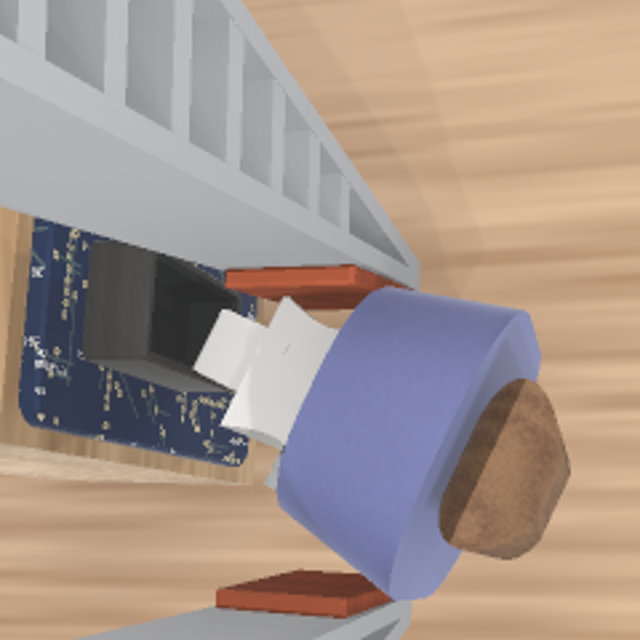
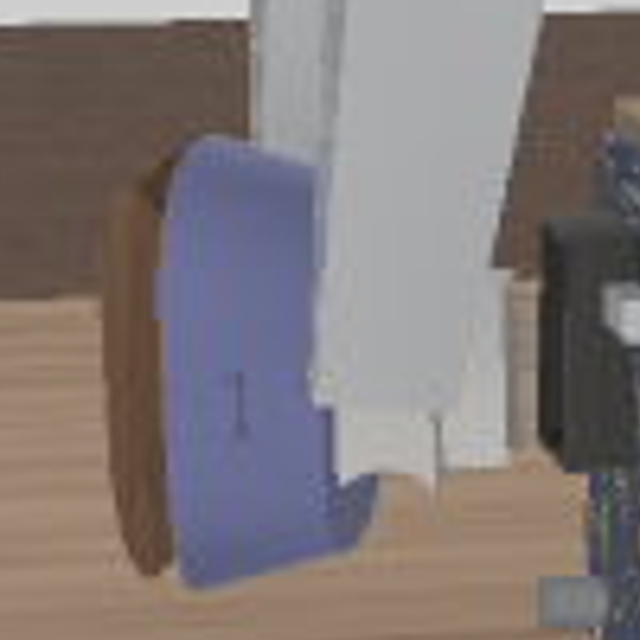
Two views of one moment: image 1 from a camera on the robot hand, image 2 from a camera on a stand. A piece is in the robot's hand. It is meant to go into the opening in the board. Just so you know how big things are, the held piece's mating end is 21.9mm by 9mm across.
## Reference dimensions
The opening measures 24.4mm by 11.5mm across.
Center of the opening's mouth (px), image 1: (198, 322)
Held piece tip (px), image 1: (235, 355)
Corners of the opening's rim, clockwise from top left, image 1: (159, 257), (237, 302), (231, 378), (152, 346)
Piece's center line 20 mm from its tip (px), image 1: (360, 413)
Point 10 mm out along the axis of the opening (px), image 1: (266, 322)
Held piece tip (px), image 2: (511, 368)
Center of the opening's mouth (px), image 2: (551, 342)
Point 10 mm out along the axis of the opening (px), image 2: (468, 344)
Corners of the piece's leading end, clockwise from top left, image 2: (515, 274), (521, 441), (507, 463), (501, 293)
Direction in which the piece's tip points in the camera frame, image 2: [0.99, 0.01, -0.14]
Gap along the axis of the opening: 3.9 mm
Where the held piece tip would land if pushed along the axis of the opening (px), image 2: (543, 367)
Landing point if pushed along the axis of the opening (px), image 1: (209, 355)
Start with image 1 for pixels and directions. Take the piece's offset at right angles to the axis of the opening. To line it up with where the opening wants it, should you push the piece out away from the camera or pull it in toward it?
Pull in
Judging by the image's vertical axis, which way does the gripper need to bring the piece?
Up
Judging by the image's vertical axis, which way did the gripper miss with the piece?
Down
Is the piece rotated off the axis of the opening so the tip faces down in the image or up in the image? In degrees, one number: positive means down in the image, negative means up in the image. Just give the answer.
-23
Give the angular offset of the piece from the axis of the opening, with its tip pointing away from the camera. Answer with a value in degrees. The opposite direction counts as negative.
2
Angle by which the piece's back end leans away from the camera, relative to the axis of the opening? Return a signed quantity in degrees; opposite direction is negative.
-2
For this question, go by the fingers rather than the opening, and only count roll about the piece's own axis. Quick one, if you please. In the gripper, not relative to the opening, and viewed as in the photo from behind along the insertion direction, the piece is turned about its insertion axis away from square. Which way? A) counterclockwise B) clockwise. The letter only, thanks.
B
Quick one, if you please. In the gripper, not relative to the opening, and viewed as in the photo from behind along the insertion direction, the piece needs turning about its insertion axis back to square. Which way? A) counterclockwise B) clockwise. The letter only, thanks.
A
